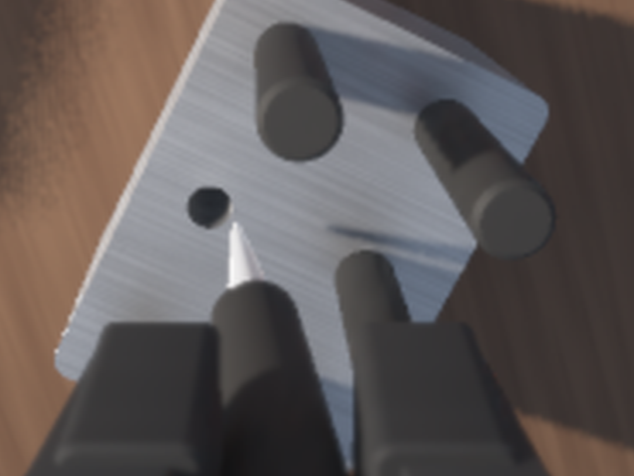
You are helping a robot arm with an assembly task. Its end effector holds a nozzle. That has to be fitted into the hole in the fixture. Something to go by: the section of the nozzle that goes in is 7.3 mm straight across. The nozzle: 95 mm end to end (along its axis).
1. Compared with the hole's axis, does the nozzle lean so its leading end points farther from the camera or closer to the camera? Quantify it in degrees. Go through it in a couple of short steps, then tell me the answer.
Leading end at (236, 226)
50 mm back along its center line: (257, 335)
If it were straight, that would be at (231, 363)
The difference has a component of 28.2 px closer to the camera
At about 7.23 px/mm, that's 28.2 / 7.23 = 3.9 mm
Its back end leans asin(3.9 / 50) = 4° that way, so its leading end points farther from the camera
Answer: 4° farther
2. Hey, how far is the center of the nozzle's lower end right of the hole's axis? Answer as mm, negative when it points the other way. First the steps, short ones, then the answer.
Leading end at (236, 226), hole at (209, 207)
Gap along the axis ≈ 11.9 mm
Pushed straight in, it lands at (237, 204)
Its miss has a component of 27.3 px right
Scale that way ≈ 5.33 px/mm
Offset = 27.3 / 5.33 = 5.1 mm
Answer: 5.1
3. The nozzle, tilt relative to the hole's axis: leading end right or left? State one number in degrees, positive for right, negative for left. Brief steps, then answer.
Leading end at (236, 226)
50 mm back along its center line: (257, 335)
If it were straight, that would be at (231, 363)
The difference has a component of 23.3 px right
At about 7.89 px/mm, that's 23.3 / 7.89 = 3.0 mm
Its back end leans asin(3.0 / 50) = 3° that way, so its leading end points left
Answer: -3
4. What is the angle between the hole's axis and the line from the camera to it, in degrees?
19
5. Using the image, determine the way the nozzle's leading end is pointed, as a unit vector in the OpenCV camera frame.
[-0.10, -0.16, 0.98]
